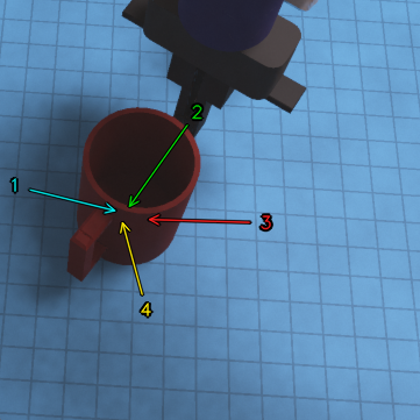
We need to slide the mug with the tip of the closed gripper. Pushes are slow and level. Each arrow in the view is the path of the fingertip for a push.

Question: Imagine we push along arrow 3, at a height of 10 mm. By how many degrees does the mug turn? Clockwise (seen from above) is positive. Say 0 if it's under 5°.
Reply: 0
